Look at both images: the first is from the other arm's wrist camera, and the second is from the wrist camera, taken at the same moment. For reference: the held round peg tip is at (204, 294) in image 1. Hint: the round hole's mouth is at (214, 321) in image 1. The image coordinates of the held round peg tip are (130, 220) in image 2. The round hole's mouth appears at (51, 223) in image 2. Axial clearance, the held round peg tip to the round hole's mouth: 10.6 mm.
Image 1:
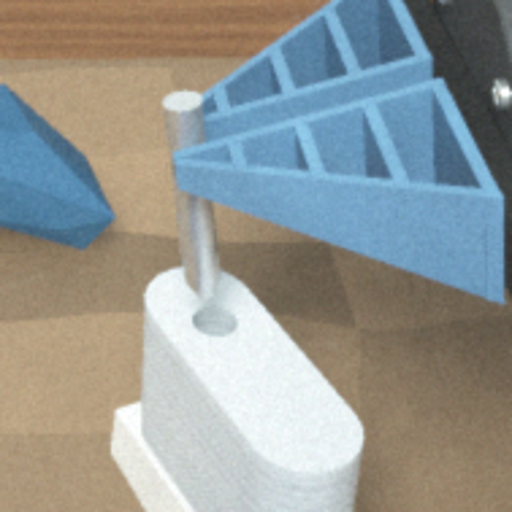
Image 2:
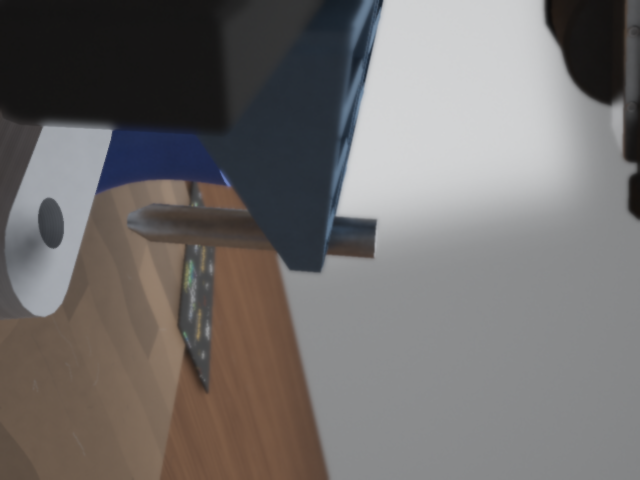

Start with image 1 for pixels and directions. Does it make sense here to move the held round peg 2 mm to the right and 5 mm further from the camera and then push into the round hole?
Not yet. Tilt the held round peg's rear end 7.9° to the right and 4.1° nearer to the camera, pivoting on its tip. Then make that move, and push it straight in.
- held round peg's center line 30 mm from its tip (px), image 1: (188, 151)
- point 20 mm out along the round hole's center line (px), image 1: (220, 237)
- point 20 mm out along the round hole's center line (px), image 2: (175, 212)
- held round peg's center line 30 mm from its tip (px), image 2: (312, 234)
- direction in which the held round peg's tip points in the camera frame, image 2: [-0.99, -0.07, 0.13]
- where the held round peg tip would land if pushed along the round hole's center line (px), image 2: (67, 226)
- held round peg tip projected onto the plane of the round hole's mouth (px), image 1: (201, 339)
